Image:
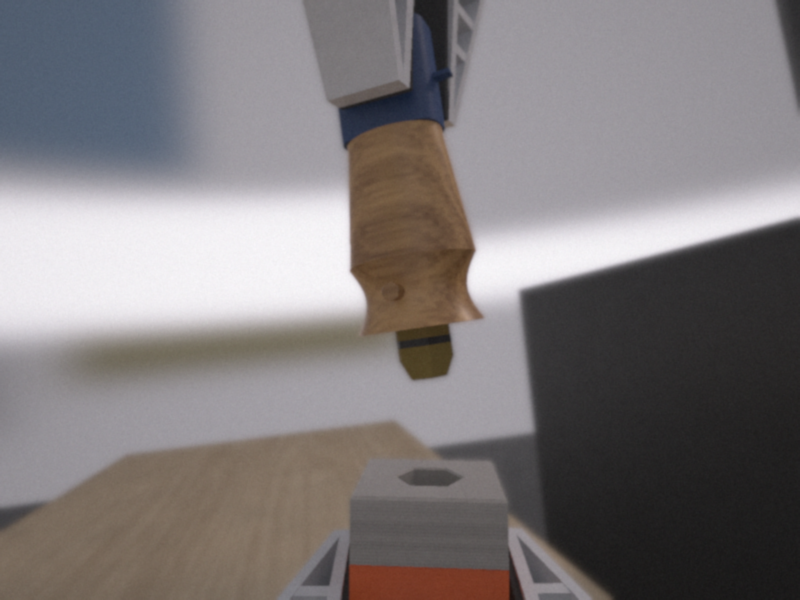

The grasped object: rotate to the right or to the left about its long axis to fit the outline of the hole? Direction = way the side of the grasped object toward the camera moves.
right
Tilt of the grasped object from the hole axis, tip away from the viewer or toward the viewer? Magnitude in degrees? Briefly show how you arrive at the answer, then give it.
If it were straight, the grasped object would be seen about 84° from end-on
It's seen about 85° from end-on
Its back end leans 85 - 84 = 1° away from the viewer, so its tip points toward the viewer
Answer: toward, 1°
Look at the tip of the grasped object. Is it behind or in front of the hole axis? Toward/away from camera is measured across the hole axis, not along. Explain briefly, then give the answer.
Tip at [428, 377], hole at [429, 476]
Gap along the axis ≈ 14.2 mm
Pushed straight in, it lands at [429, 472]
Its miss has a component of 4.1 px away from the viewer
Scale that way ≈ 2.0 px/mm
Offset = 4.1 / 2.0 = 2.0 mm
Answer: behind
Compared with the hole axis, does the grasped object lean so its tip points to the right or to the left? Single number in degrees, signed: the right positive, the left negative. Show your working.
Tip at [428, 377]
30 mm back along its center line: [400, 186]
If it were straight, that would be at [428, 183]
The difference has a component of 27.6 px to the left
At about 6.42 px/mm, that's 27.6 / 6.42 = 4.3 mm
Its back end leans asin(4.3 / 30) = 8° that way, so its tip points to the right
Answer: 8
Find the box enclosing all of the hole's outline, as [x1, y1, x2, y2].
[398, 467, 460, 485]
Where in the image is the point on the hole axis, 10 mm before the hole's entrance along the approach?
[429, 407]
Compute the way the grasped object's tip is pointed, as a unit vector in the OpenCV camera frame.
[0.14, 0.99, -0.07]
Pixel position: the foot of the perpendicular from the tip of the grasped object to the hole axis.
[429, 379]
